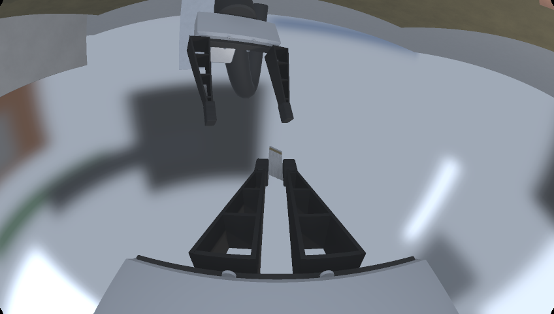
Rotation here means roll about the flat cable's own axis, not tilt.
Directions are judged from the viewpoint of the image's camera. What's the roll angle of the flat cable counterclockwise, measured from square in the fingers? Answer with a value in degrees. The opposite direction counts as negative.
-26
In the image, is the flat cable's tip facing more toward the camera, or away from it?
Away
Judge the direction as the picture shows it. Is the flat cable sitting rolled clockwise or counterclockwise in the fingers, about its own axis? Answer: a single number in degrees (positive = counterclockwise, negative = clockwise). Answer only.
-26
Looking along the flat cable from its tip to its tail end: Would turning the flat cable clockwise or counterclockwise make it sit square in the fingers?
Clockwise
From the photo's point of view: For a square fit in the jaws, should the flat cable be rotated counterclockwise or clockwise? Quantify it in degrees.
26° counterclockwise
